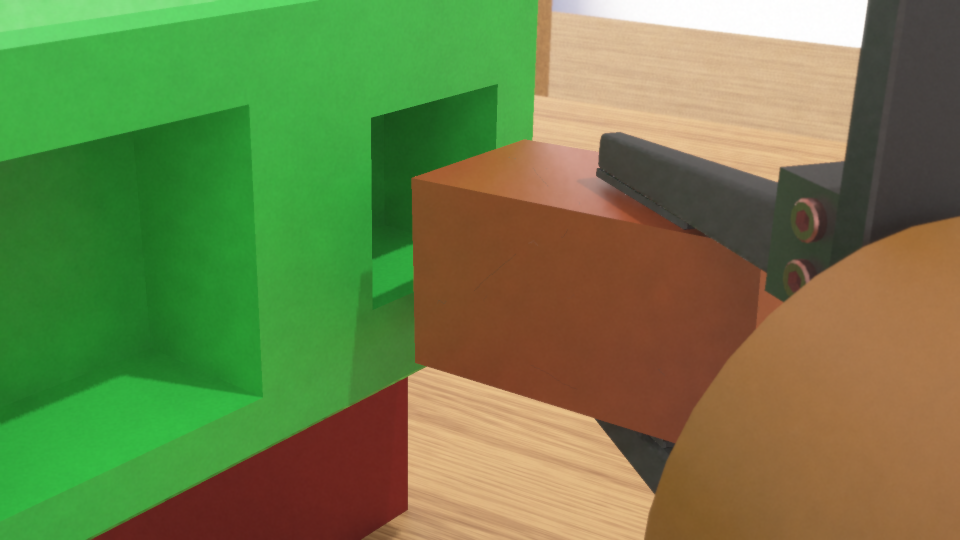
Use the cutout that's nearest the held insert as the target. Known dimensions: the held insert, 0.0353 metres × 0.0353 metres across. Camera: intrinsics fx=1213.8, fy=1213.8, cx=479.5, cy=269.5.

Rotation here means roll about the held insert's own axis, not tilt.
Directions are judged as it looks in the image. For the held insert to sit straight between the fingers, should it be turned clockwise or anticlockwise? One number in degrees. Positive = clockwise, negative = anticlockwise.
0
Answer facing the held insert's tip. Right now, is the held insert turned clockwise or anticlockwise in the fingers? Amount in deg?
0°
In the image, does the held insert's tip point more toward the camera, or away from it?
away
